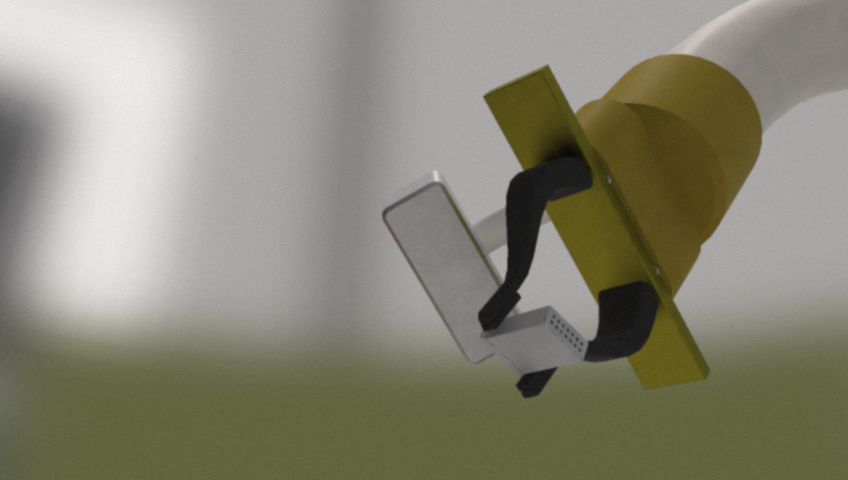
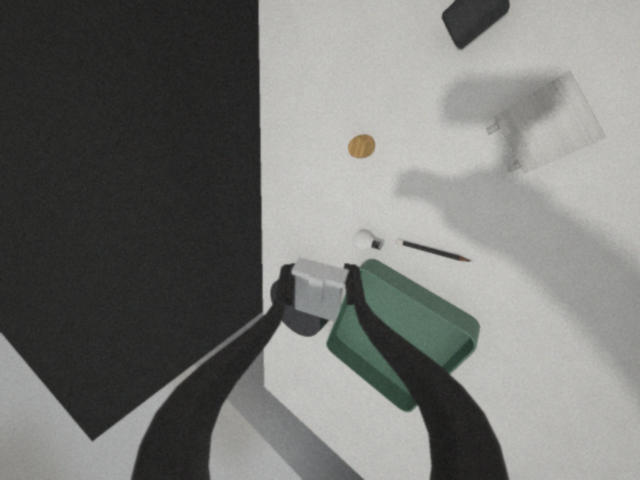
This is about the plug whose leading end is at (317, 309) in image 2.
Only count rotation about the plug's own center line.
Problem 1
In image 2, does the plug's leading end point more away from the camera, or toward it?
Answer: away

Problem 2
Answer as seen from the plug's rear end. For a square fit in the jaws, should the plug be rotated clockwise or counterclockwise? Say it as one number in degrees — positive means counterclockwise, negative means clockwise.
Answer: 18.3

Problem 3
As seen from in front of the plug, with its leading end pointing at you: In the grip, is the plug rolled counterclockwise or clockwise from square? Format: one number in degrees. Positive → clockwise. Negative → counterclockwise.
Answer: -18.3

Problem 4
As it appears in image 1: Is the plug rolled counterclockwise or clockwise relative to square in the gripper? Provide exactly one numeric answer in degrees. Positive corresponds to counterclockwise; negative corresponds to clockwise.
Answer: 18.3

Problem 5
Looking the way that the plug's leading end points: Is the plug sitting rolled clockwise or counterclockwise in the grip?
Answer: clockwise
